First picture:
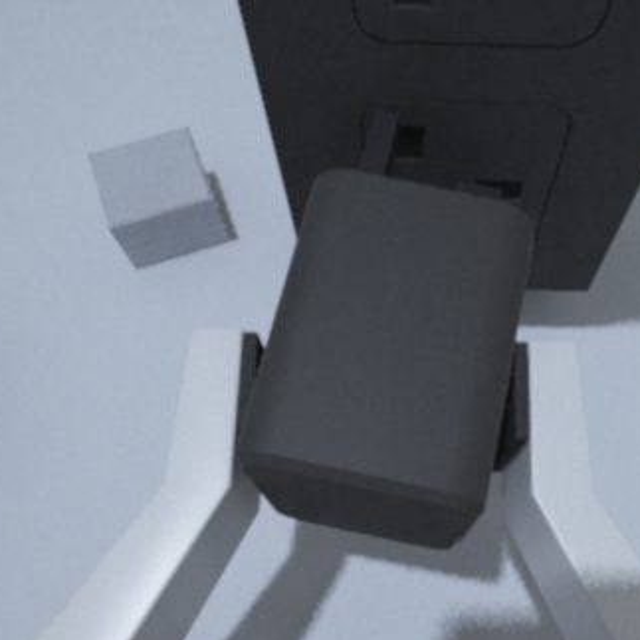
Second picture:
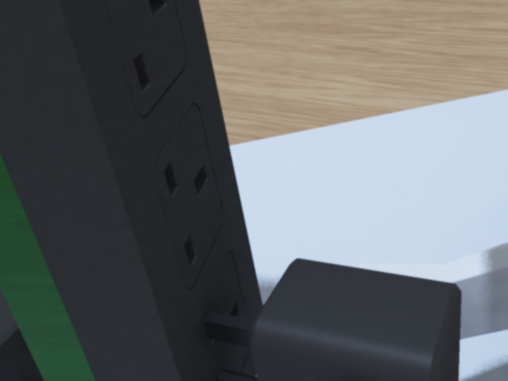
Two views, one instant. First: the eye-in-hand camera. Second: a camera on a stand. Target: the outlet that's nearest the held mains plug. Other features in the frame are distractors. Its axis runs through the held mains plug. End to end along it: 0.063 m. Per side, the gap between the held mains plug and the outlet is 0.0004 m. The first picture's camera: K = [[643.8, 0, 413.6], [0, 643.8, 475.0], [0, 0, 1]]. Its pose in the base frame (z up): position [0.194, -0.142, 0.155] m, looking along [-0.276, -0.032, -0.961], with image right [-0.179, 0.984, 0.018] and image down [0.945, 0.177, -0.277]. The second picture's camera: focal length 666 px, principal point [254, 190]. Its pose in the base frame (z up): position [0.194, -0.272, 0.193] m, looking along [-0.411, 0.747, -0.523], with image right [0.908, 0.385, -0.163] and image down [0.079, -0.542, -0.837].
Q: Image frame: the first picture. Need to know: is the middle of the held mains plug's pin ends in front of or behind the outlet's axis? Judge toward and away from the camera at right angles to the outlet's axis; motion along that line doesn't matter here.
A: In front

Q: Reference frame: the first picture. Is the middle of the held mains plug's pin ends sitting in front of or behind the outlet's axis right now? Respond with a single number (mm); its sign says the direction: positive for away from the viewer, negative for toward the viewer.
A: -5.3

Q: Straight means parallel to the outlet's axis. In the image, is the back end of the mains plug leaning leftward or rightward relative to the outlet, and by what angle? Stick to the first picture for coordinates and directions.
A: Leftward, 11°
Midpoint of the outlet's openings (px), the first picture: [458, 190]
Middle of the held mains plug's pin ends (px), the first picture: [438, 182]
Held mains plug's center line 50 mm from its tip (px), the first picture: [378, 437]
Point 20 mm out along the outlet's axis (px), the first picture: [458, 282]
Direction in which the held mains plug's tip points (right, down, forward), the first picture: [0.20, -0.94, 0.26]
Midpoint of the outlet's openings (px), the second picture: [227, 332]
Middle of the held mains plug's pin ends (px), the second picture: [229, 331]
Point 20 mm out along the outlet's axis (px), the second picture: [292, 336]
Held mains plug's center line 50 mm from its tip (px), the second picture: [398, 368]
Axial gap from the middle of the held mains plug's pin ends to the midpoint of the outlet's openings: 2.6 mm
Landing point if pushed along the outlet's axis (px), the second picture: [221, 330]
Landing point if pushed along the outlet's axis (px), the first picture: [438, 170]

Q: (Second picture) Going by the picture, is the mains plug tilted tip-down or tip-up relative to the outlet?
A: tip-up

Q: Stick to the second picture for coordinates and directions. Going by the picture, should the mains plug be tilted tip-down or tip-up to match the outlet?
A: tip-down
